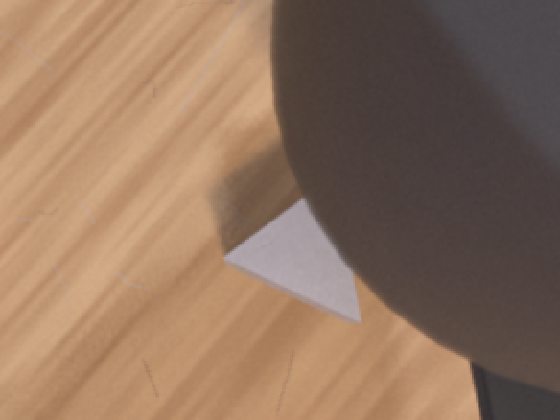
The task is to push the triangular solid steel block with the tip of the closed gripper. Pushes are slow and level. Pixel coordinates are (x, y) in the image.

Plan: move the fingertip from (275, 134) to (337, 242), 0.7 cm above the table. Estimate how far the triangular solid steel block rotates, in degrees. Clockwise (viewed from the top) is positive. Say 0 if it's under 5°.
57
